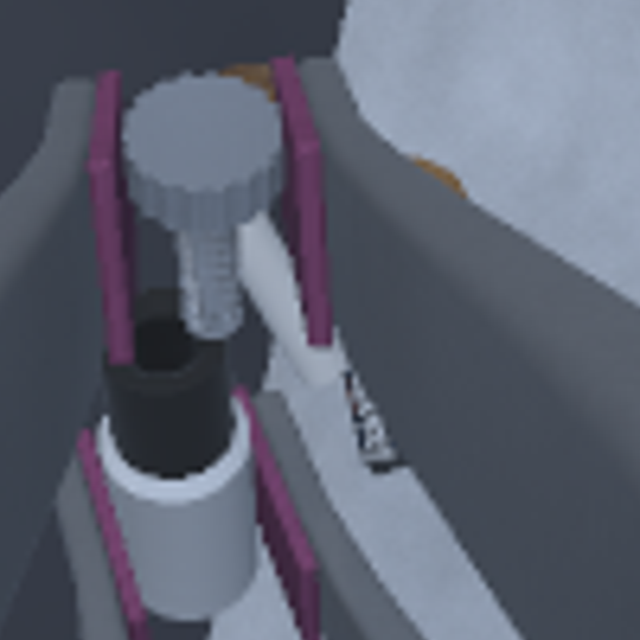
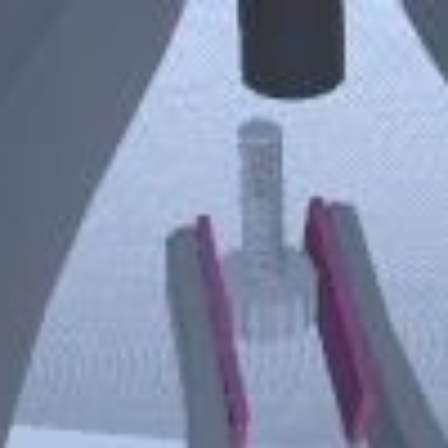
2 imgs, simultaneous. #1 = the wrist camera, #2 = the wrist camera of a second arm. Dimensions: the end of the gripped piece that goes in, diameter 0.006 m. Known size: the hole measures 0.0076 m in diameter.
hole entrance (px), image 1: (161, 336)
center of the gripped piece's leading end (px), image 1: (212, 316)
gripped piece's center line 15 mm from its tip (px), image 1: (207, 218)
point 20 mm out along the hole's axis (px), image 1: (144, 205)
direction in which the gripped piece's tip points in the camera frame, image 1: [0.07, 0.69, 0.72]
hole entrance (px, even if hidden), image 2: (293, 75)
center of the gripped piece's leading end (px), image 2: (259, 128)
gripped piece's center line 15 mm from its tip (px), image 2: (263, 230)
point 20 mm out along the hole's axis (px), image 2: (299, 207)
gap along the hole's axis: 6 mm
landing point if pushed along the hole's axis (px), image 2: (257, 90)
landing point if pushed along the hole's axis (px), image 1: (215, 350)

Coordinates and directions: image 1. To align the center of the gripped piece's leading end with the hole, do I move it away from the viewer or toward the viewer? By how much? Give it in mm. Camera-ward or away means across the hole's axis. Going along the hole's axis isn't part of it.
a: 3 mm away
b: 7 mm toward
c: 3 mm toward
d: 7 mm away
a

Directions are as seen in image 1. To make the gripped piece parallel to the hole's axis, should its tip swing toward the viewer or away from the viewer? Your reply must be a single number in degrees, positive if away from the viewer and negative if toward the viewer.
-1.9

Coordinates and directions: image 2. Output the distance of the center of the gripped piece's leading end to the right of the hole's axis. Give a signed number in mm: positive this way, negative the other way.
-5

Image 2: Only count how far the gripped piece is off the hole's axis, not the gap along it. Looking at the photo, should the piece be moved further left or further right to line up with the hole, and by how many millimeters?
Further right, 5 mm
